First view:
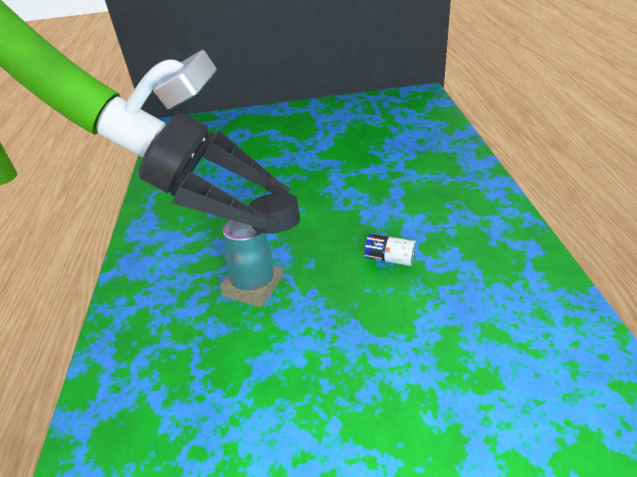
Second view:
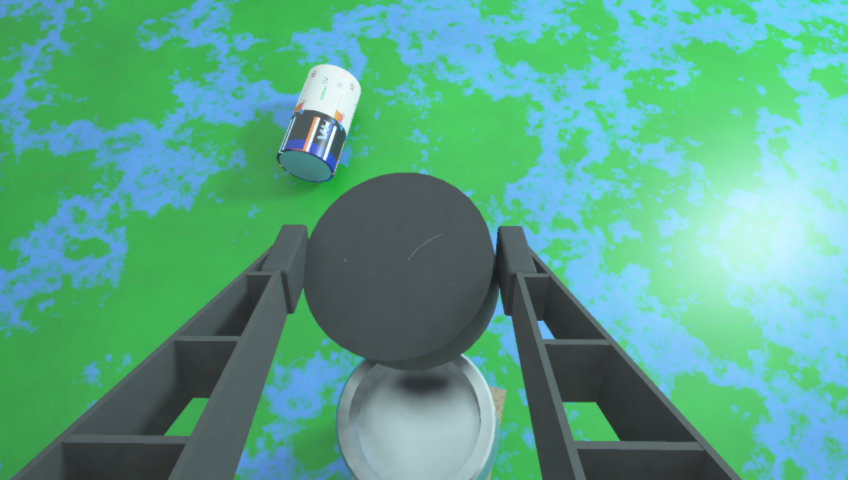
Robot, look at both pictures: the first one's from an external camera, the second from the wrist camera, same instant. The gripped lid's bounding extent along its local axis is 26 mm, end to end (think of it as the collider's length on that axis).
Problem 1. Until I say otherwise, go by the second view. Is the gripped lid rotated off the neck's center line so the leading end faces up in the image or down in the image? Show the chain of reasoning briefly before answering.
Leading end at [413, 283]
20 mm back along its center line: [399, 266]
If it were straight, that would be at [407, 259]
The difference has a component of 6.3 px down in the image
At about 3.09 px/mm, that's 6.3 / 3.09 = 2.0 mm
Its back end leans asin(2.0 / 20) = 6° that way, so its leading end points up in the image
Answer: Up

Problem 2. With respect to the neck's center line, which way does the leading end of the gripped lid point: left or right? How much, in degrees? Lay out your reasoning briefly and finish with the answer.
Leading end at [413, 283]
20 mm back along its center line: [399, 266]
If it were straight, that would be at [407, 259]
The difference has a component of 8.4 px left
At about 3.35 px/mm, that's 8.4 / 3.35 = 2.5 mm
Its back end leans asin(2.5 / 20) = 7° that way, so its leading end points right
Answer: Right, 7 deg

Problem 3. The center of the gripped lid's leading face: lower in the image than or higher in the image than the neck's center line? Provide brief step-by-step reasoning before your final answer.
Leading end at [413, 283], neck at [414, 416]
Gap along the axis ≈ 9.5 mm
Pushed straight on, it lands at [416, 293]
Its miss has a component of 122.5 px up in the image
Scale that way ≈ 3.0 px/mm
Offset = 122.5 / 3.0 = 40.8 mm
Answer: Higher
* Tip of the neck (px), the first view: [243, 227]
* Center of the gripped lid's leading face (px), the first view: [276, 222]
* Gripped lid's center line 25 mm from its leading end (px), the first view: [272, 202]
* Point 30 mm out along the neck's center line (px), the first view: [240, 205]
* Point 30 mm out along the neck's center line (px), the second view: [403, 401]
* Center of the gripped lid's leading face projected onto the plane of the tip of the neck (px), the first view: [277, 229]
